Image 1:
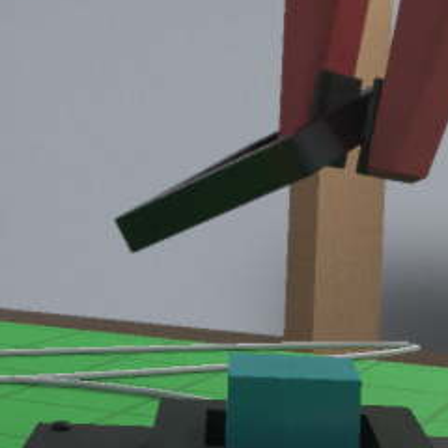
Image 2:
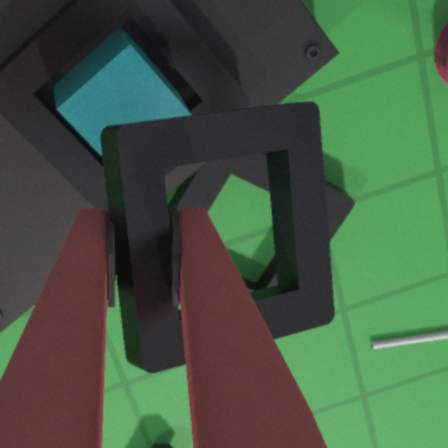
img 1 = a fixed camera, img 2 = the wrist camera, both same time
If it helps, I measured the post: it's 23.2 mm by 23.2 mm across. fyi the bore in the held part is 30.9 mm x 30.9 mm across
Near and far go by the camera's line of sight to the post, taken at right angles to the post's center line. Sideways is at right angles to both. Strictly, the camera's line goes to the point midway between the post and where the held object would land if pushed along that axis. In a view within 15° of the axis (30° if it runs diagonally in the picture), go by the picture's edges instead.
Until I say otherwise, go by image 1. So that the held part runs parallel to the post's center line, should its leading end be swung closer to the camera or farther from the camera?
closer
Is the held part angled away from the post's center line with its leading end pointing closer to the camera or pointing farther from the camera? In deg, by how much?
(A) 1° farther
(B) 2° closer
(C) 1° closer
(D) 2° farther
D
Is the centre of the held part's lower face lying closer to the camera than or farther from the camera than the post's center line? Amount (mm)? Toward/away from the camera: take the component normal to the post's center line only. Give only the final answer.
22.1 mm farther
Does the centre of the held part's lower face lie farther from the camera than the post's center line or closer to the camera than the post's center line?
farther
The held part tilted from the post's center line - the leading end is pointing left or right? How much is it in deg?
29° right
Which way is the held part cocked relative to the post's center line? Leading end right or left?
right
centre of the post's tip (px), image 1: (292, 366)
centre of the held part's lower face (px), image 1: (286, 174)
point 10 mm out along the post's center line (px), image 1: (294, 311)
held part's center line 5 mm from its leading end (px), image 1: (275, 151)
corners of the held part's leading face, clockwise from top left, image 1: (126, 256), (267, 173), (443, 93), (312, 175)
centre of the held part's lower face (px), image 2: (214, 229)
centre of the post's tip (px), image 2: (124, 111)
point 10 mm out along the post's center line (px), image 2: (129, 125)
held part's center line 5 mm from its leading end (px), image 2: (227, 231)
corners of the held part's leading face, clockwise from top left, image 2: (98, 126), (296, 102), (313, 316), (126, 367)
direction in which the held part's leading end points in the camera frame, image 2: [-0.46, -0.08, 0.88]
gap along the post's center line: 34.0 mm
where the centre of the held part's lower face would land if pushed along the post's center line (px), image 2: (185, 170)
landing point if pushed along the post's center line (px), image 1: (280, 346)
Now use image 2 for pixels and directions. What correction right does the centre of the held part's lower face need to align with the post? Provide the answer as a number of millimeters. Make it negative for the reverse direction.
-8.0
